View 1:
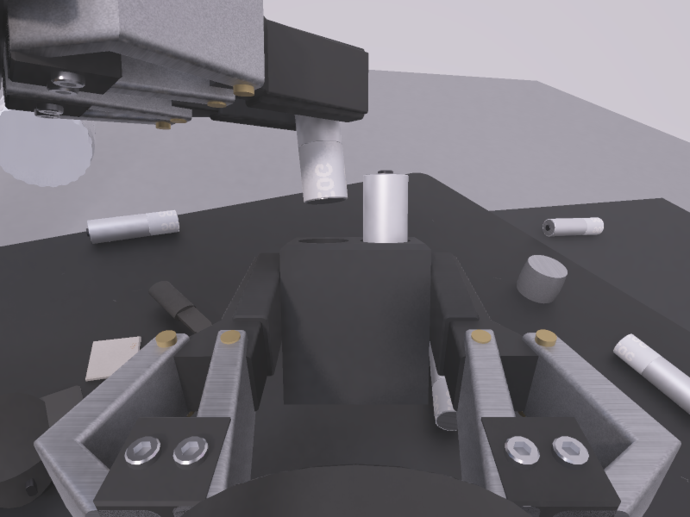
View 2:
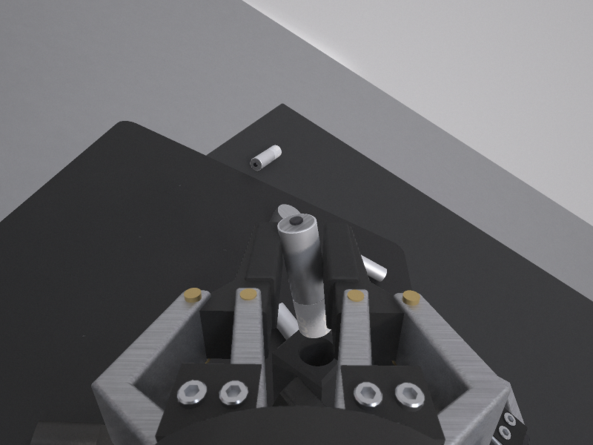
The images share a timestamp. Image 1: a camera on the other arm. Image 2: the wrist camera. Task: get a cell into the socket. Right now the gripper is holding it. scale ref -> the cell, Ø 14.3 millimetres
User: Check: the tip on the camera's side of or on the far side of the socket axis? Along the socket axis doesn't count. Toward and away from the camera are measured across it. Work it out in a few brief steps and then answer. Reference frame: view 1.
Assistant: View 1: tip at (326, 201), socket at (323, 240)
View 2: tip at (315, 326), socket at (316, 351)
Let g be the gap along the axis, d the offset away from view 1's camera, and s the offset to the right in view 1
s ≈ 1.0 mm
In view 1 it looks 12.8 mm out along the axis: 1.0 g + 0.09 d = 12.8
In view 2 it looks -0.9 mm across the axis (right is positive): -0.85 d + 0.53 s = -0.9
Solving: g = 12.6 mm, d = 1.7 mm
Answer: Far side
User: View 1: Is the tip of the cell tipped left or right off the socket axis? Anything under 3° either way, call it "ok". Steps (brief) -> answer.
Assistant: Tip at (326, 201)
20 mm back along its center line: (319, 139)
If it were straight, that would be at (325, 137)
The difference has a component of 5.7 px left
At about 3.12 px/mm, that's 5.7 / 3.12 = 1.8 mm
Its back end leans asin(1.8 / 20) = 5° that way, so its tip points right
Answer: Right
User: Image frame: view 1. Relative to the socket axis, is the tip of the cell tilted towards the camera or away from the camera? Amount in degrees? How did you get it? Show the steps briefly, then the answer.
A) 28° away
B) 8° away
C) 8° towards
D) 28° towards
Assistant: If it were straight, the cell would be seen about 90° from end-on
It's seen about 98° from end-on
Its back end leans 98 - 90 = 8° away from the camera, so its tip points towards the camera
Answer: C
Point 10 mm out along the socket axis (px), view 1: (323, 209)
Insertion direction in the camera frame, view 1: [0.00, 0.99, 0.14]
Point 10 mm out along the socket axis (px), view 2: (317, 333)
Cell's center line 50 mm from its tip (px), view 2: (296, 222)
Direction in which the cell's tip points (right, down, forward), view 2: [0.15, 0.87, 0.47]
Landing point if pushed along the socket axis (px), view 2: (314, 347)
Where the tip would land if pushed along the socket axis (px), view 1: (326, 240)
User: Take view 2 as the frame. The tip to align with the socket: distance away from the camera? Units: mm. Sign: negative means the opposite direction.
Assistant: -1.7
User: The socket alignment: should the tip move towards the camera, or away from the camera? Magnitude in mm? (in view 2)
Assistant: Towards, 1.7 mm
